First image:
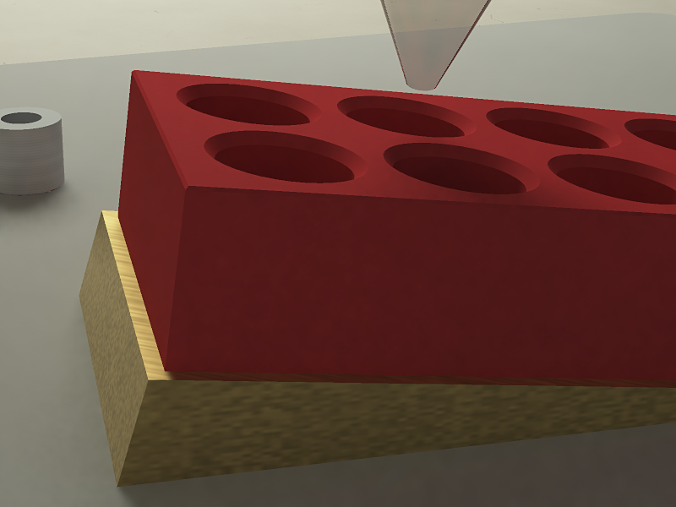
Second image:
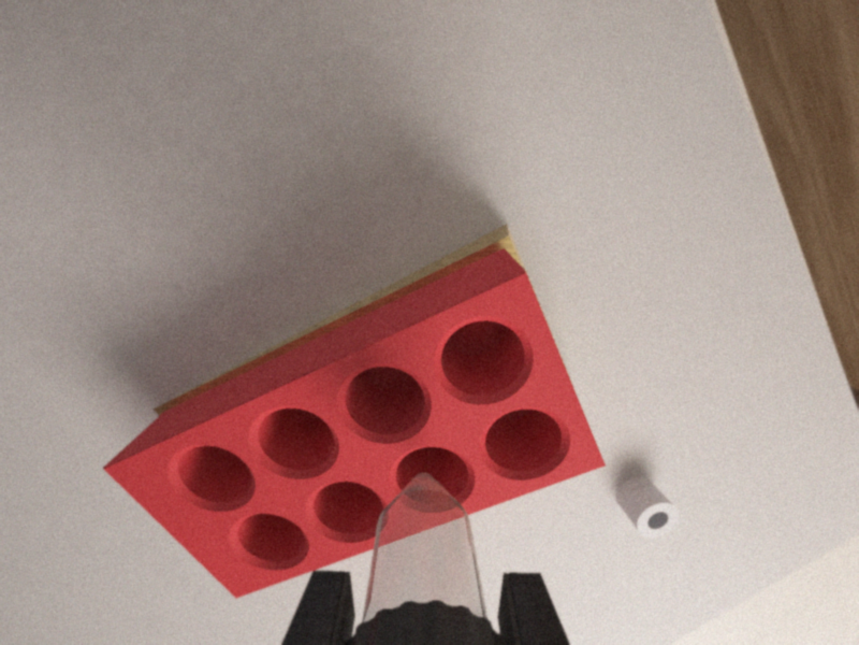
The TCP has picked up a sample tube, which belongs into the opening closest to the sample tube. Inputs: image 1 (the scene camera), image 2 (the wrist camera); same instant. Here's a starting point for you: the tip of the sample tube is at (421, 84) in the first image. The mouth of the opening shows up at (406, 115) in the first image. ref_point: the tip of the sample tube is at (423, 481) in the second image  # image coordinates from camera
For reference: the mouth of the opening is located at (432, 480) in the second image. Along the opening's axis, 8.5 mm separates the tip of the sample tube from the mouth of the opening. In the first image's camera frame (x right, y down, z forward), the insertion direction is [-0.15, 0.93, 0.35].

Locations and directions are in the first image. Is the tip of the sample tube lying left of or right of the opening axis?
right
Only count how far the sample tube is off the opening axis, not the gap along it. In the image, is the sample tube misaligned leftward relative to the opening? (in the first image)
No
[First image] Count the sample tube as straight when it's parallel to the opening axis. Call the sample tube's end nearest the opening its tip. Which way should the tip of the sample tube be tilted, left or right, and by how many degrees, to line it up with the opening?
Left, 2 degrees
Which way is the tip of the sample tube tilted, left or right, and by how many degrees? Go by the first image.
Right, 2 degrees
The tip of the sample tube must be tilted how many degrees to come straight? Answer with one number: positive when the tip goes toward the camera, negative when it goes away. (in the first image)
+11°
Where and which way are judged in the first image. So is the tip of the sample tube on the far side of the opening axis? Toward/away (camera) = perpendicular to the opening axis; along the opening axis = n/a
no
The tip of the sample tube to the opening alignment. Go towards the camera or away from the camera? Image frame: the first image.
away
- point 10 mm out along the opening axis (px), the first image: (415, 66)
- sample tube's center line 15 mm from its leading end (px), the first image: (431, 9)
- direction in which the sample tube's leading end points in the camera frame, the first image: [-0.09, 0.85, 0.51]
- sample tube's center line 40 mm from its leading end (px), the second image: (424, 604)
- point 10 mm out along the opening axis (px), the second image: (432, 505)
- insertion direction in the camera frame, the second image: [0.01, -0.37, 0.93]
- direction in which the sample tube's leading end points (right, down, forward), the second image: [-0.01, -0.20, 0.98]
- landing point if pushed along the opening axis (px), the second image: (424, 461)
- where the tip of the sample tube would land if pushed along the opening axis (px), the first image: (413, 127)
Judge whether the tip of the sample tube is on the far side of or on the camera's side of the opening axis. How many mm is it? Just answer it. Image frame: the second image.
camera's side, 7.9 mm
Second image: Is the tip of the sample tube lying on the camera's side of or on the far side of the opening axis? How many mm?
camera's side, 7.9 mm
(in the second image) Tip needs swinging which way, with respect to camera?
Toward the camera.
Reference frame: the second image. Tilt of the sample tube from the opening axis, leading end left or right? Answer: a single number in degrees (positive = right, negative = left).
-1
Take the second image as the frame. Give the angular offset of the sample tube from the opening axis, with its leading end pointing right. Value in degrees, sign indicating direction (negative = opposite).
-1
